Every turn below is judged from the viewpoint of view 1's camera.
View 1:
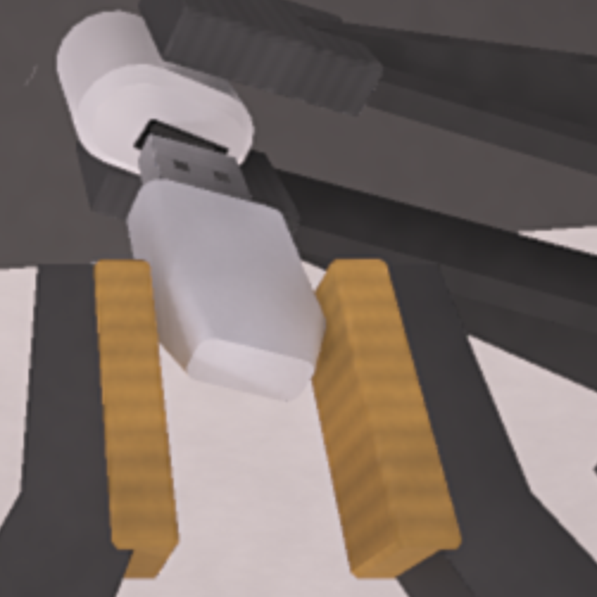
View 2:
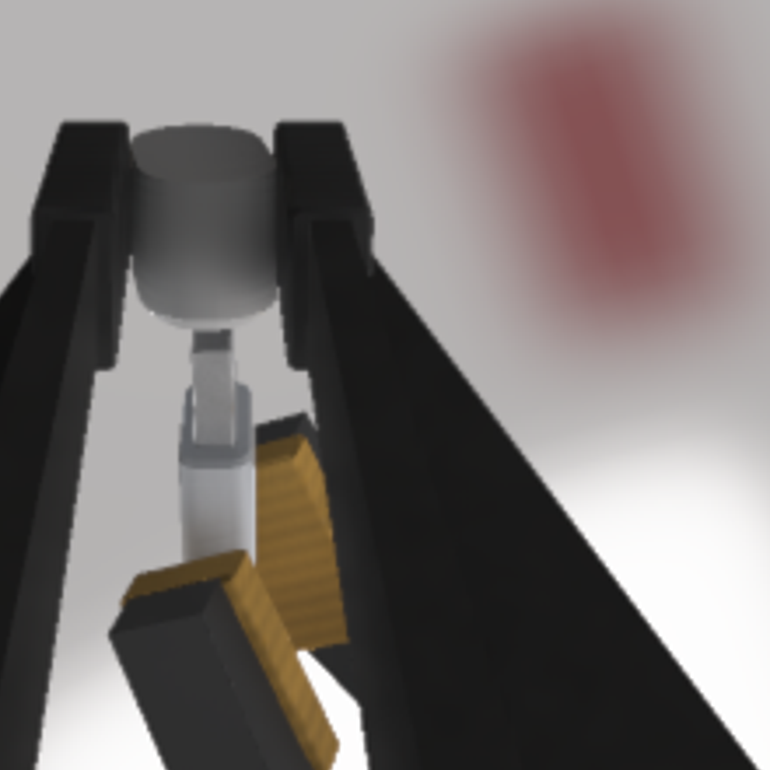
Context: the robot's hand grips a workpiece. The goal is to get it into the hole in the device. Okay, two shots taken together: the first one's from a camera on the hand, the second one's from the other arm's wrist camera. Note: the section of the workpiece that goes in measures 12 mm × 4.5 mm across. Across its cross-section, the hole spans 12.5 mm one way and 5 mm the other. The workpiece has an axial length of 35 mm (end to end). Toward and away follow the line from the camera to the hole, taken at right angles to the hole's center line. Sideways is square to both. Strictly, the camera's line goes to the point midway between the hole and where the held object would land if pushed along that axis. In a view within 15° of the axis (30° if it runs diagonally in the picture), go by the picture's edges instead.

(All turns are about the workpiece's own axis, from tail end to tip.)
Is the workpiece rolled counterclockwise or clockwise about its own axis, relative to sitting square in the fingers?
clockwise
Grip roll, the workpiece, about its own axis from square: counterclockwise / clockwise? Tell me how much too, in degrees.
clockwise, 17°
